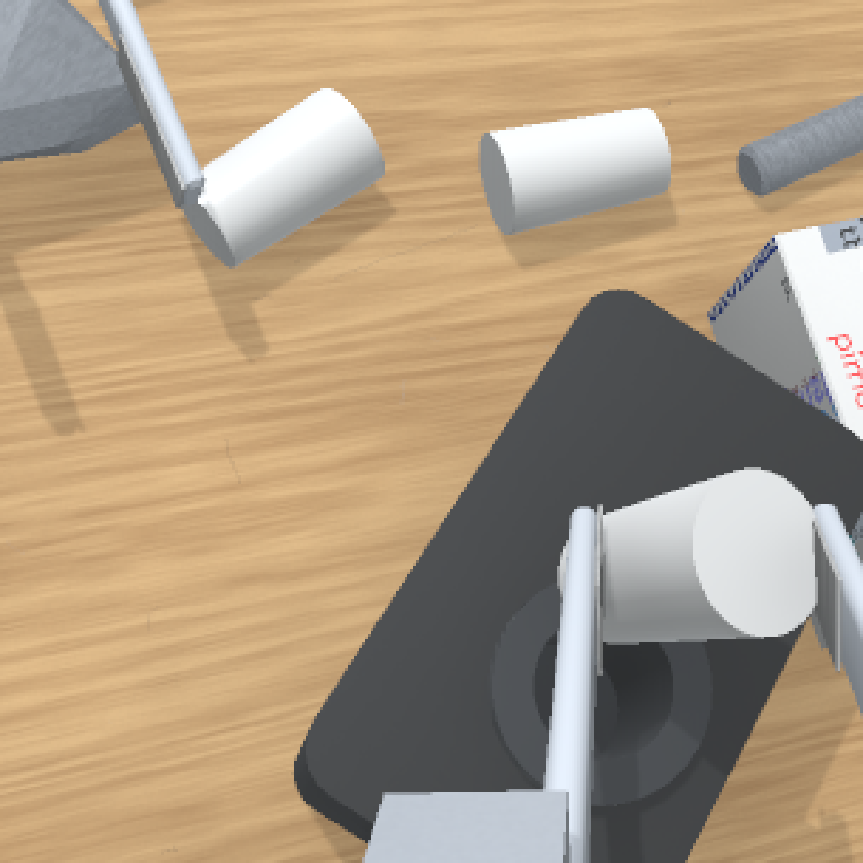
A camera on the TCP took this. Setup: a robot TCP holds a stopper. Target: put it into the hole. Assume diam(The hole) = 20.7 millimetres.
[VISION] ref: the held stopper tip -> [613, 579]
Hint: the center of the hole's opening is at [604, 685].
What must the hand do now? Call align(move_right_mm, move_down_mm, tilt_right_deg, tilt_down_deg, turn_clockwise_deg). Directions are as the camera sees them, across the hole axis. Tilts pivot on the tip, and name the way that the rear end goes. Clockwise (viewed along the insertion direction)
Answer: align(-0.3, 14.5, -19, -3, 0)

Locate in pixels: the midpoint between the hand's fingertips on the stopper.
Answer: [703, 543]

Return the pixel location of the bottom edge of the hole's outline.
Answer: [603, 760]

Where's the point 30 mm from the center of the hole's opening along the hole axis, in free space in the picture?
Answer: [659, 659]

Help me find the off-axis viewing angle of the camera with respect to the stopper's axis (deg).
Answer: 33

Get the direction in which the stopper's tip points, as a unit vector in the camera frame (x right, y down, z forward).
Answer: [-0.54, 0.25, 0.80]

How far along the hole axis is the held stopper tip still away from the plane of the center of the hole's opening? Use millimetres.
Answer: Can't tell exactly when looking along the axis: probably 0 to 19 mm. A look from the side would help.

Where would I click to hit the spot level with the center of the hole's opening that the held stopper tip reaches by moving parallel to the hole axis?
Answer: [607, 584]

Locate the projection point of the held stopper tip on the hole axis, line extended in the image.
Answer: [611, 682]

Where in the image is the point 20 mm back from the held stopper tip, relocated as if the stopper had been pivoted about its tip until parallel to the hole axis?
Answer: [649, 552]
